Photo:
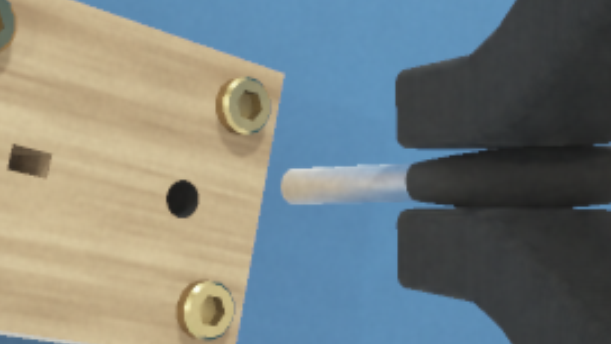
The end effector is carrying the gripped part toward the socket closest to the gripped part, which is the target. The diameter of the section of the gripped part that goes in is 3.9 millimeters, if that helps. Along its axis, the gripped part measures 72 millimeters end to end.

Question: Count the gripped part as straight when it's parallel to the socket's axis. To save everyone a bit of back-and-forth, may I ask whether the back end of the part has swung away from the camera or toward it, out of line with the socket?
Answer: Away
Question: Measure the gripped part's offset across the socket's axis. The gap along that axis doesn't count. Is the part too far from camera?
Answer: Yes
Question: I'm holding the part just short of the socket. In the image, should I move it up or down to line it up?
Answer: down
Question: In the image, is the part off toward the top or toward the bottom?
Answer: Top
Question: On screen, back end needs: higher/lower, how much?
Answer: Lower, 2°
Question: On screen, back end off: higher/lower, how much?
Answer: Higher, 2°
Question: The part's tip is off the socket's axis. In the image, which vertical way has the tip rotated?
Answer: Down
